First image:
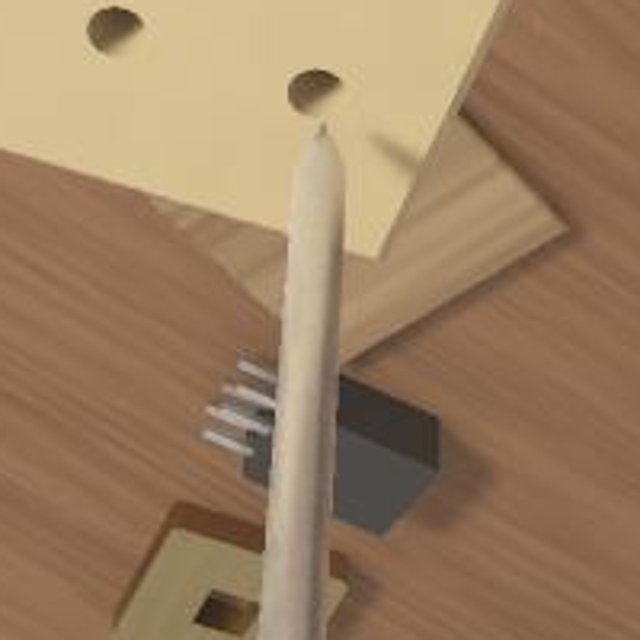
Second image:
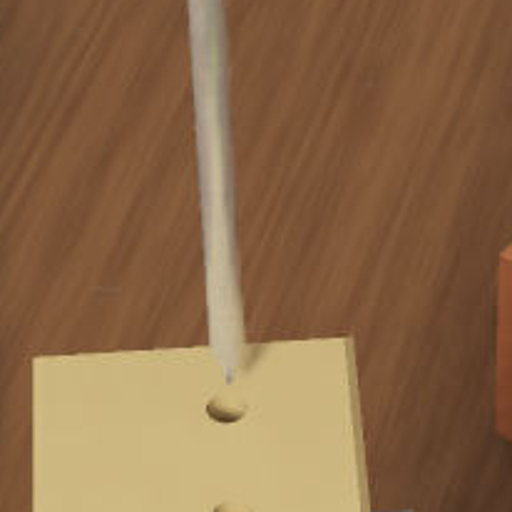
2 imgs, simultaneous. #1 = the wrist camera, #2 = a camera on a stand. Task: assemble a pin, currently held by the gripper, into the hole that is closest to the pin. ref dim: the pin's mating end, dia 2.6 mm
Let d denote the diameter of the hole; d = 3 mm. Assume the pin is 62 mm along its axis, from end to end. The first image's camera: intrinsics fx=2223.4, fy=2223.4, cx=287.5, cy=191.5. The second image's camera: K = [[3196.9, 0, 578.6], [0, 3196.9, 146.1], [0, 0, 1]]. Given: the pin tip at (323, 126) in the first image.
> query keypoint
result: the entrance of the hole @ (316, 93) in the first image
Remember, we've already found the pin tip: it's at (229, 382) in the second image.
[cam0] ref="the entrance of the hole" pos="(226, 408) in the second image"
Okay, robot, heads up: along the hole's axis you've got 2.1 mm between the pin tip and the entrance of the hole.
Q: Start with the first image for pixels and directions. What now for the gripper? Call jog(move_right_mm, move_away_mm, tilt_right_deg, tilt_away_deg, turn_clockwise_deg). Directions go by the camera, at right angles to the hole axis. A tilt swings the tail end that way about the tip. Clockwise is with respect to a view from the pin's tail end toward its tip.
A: jog(-0.5, -0.5, 0, 0, 0)
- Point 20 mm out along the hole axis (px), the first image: (298, 365)
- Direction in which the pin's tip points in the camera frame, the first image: [0.05, -0.61, 0.79]
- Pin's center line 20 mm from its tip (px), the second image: (217, 176)
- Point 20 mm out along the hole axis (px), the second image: (214, 205)
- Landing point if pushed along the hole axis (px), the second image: (230, 402)
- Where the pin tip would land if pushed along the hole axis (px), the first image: (325, 102)
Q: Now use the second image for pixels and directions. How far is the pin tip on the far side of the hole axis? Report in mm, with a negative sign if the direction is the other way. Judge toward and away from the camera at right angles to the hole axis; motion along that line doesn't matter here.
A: 1
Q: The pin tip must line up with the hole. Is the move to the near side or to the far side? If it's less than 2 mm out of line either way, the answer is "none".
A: none
